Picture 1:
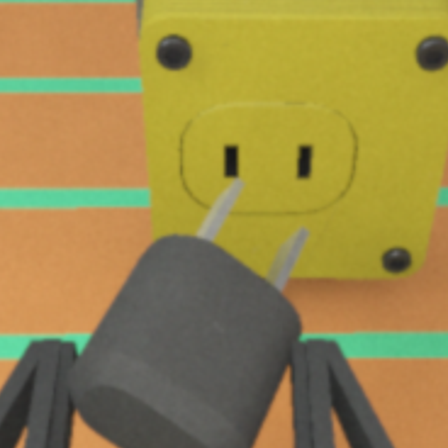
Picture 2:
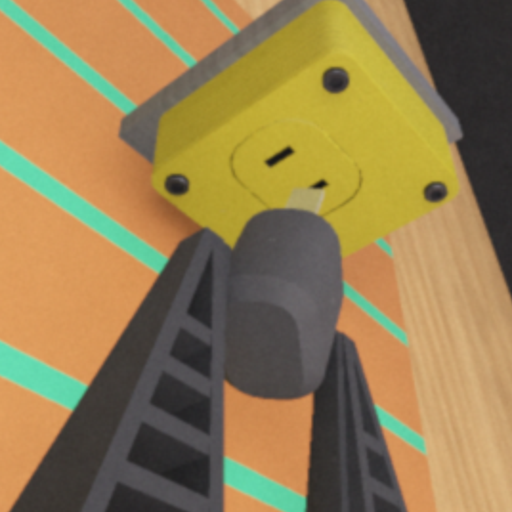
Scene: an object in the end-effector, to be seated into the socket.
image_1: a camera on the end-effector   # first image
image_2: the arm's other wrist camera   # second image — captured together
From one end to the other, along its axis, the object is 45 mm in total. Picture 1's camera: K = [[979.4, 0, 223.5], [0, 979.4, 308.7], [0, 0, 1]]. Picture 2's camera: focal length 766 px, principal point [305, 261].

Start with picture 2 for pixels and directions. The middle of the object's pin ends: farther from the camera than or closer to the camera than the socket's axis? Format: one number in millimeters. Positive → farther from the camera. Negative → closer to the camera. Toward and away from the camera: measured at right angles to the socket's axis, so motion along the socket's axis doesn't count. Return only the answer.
-3.3
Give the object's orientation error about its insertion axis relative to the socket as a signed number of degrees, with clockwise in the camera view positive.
31°
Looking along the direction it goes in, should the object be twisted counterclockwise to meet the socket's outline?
Yes.
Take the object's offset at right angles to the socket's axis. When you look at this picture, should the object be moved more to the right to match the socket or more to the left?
left
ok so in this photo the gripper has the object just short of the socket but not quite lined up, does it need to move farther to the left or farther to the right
farther to the left
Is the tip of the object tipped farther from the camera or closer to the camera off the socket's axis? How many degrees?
Farther, 17 degrees
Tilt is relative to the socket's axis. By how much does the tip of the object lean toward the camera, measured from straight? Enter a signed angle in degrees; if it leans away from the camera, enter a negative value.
-17°
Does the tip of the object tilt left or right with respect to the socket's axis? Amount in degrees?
Right, 13 degrees
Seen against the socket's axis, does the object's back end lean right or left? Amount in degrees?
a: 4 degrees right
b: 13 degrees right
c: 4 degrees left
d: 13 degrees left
d
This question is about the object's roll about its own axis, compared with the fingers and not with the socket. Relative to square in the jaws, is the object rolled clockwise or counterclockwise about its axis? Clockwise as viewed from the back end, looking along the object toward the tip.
Clockwise
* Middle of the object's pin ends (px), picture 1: [263, 214]
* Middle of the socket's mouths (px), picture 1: [267, 161]
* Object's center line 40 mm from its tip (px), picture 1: [162, 406]
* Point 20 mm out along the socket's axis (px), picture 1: [271, 241]
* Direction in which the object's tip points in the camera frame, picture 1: [0.36, -0.69, 0.62]
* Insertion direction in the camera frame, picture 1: [0.00, -0.73, 0.68]
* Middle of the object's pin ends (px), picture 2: [311, 218]
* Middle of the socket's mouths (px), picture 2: [296, 173]
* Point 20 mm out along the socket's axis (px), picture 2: [300, 236]
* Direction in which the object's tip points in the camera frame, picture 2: [0.19, -0.52, 0.83]
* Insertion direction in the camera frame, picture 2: [-0.05, -0.74, 0.67]
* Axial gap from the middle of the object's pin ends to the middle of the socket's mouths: 18.1 mm
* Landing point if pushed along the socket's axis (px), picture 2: [307, 161]
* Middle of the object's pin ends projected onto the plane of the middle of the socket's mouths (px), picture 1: [261, 143]
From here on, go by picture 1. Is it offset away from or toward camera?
Toward
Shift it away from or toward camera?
Away
